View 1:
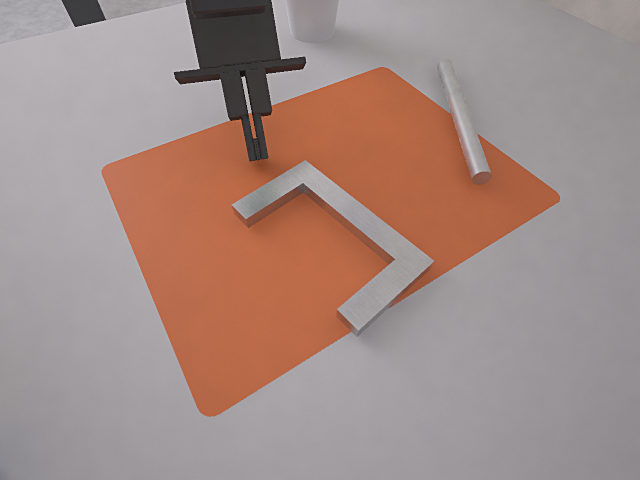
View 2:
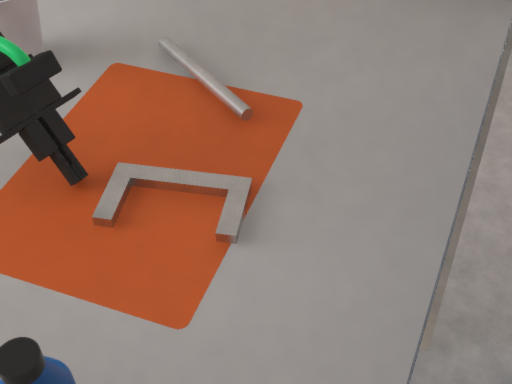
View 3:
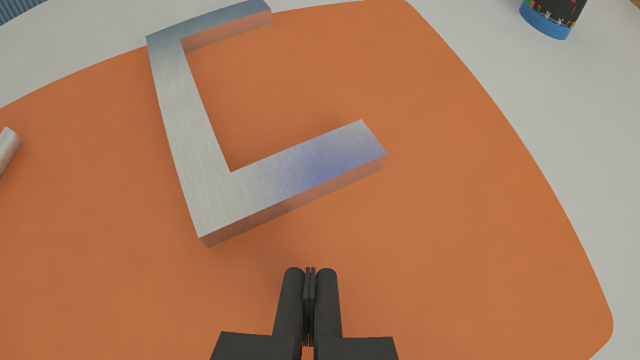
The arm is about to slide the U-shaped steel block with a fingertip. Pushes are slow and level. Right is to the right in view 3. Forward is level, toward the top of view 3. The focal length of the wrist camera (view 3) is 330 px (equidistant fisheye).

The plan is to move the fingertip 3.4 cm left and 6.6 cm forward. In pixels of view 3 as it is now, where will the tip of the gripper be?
[237, 142]

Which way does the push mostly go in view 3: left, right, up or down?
up

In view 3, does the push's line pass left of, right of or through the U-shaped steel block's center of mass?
Through it

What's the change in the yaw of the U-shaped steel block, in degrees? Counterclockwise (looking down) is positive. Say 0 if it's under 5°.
0

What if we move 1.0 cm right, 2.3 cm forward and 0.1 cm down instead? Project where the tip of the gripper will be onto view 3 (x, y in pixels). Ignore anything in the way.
[336, 233]

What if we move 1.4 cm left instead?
[272, 289]
